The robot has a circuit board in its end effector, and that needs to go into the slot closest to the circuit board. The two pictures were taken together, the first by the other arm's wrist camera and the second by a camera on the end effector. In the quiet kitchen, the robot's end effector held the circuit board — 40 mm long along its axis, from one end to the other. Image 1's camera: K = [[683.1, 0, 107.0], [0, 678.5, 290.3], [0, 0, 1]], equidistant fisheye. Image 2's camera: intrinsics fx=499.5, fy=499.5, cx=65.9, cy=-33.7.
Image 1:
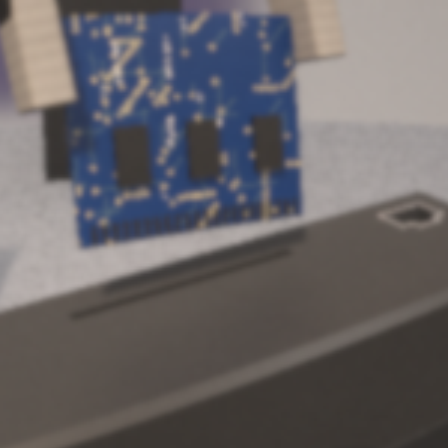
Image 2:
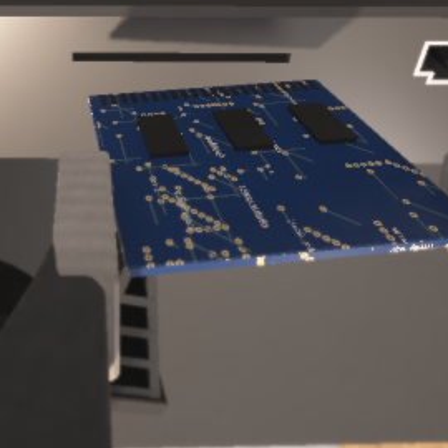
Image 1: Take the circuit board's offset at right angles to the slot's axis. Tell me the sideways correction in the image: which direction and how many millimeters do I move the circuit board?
Left, 2.9 mm
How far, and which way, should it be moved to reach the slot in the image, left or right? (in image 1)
2.9 mm left
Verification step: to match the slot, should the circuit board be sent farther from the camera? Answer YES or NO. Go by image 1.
NO
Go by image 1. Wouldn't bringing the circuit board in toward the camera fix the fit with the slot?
Yes
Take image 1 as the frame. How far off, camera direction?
0.7 mm too far from the camera.
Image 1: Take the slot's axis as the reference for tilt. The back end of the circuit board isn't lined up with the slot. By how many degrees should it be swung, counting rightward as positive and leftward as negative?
-2°
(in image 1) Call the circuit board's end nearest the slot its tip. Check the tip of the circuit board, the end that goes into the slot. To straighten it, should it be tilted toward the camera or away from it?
Away from it
